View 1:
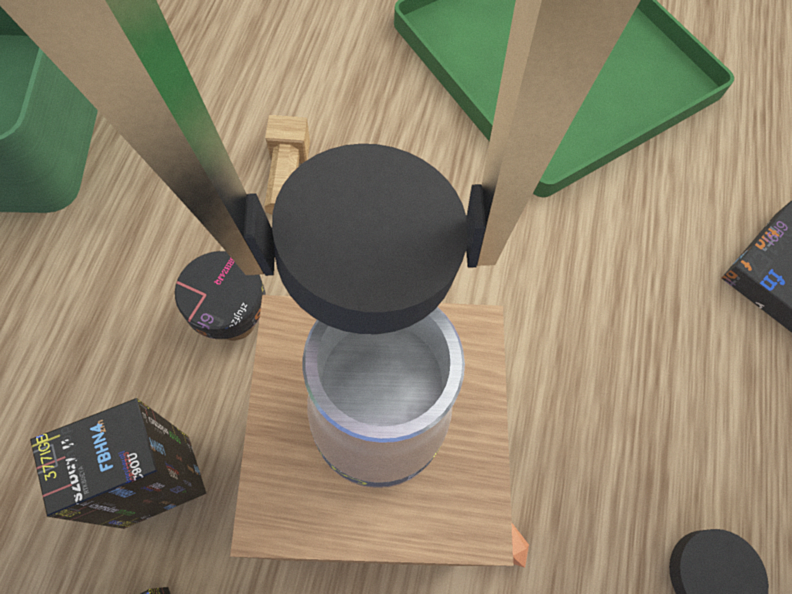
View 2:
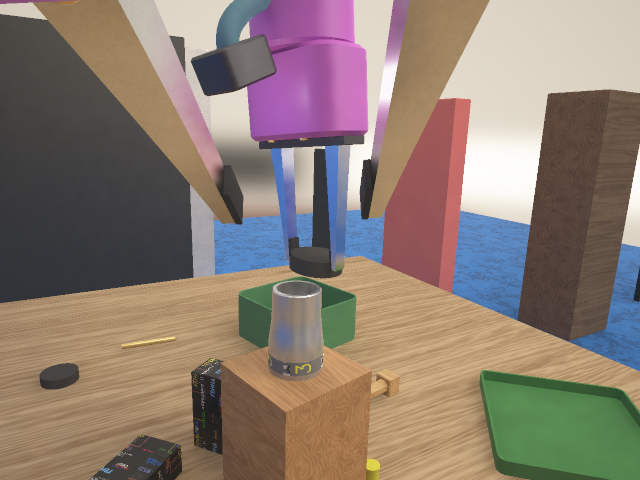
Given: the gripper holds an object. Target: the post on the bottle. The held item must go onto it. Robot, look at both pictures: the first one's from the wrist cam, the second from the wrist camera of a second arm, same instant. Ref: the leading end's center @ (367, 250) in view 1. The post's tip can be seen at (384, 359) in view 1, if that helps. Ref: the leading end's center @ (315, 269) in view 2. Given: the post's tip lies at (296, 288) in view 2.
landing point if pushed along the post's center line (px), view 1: (367, 268)
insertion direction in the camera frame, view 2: [-0.03, 0.97, 0.23]
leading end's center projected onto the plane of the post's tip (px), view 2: (315, 280)
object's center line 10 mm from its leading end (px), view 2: (317, 256)
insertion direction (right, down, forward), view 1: [-0.04, 0.39, 0.92]
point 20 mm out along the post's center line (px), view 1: (386, 329)
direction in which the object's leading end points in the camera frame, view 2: [-0.11, 0.96, 0.26]
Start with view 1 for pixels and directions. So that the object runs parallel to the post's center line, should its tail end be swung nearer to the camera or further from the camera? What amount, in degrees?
nearer, 2°
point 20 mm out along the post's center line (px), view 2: (297, 262)
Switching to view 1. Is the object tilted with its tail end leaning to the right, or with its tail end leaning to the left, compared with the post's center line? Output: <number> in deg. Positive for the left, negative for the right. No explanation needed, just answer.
-4
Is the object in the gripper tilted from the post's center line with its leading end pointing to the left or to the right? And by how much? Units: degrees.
left, 4°
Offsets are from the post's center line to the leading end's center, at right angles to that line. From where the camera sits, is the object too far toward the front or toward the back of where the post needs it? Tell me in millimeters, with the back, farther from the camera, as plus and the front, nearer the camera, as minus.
+22.8 mm
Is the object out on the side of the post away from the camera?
Yes
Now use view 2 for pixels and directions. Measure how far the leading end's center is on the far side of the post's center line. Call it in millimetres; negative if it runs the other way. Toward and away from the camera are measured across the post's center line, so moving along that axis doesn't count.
18.6
